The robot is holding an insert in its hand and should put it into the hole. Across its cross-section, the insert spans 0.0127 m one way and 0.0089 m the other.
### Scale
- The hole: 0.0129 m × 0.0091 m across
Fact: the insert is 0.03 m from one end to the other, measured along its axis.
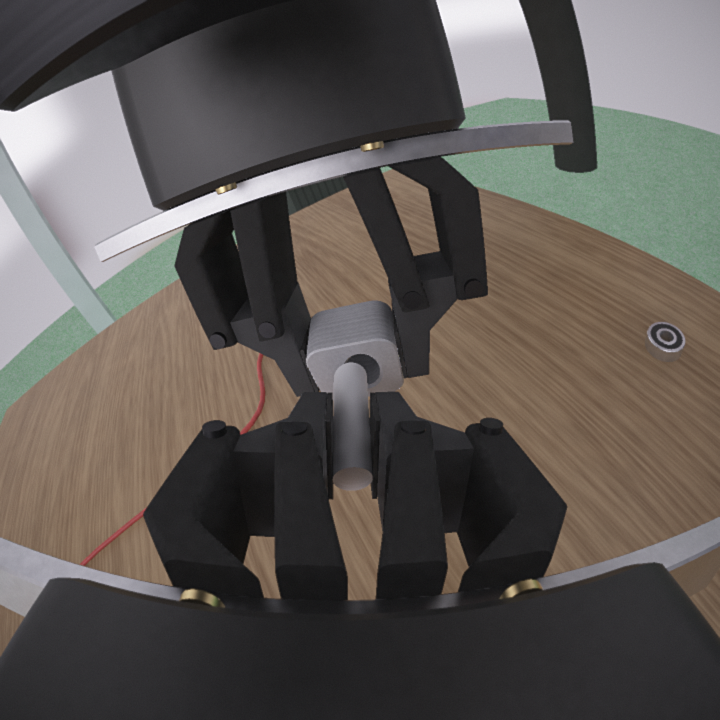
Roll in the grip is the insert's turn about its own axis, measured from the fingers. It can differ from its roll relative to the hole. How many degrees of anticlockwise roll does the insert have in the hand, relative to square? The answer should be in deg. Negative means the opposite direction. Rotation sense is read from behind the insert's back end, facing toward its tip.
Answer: -3
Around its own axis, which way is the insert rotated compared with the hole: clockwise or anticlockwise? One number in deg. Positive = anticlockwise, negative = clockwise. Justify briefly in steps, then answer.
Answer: Across its tip, its midline runs from [333, 377] to [366, 378]
Matched to the hole, that would run from [334, 381] to [366, 375]
So it's rolled about 18° clockwise
Final answer: -18
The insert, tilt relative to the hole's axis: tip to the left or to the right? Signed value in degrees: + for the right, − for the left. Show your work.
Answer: Tip at [350, 378]
20 mm back along its center line: [351, 442]
If it were straight, that would be at [350, 442]
The difference has a component of 1.1 px to the right
At about 4.2 px/mm, that's 1.1 / 4.2 = 0.3 mm
Its back end leans asin(0.3 / 20) = 1° that way, so its tip points to the left
Final answer: -1
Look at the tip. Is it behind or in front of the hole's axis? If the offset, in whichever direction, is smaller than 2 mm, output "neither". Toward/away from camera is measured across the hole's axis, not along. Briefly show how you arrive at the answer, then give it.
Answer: Tip at [350, 378], hole at [363, 372]
Gap along the axis ≈ 1.3 mm
Pushed straight in, it lands at [350, 374]
Its miss has a component of 2.4 px away from the viewer
Scale that way ≈ 2.43 px/mm
Offset = 2.4 / 2.43 = 1.0 mm
Final answer: neither
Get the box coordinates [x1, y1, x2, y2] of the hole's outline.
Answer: [345, 355, 380, 386]
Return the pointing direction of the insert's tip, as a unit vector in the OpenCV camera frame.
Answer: [-0.03, -0.73, 0.68]
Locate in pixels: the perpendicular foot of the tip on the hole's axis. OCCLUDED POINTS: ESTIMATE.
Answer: [363, 375]
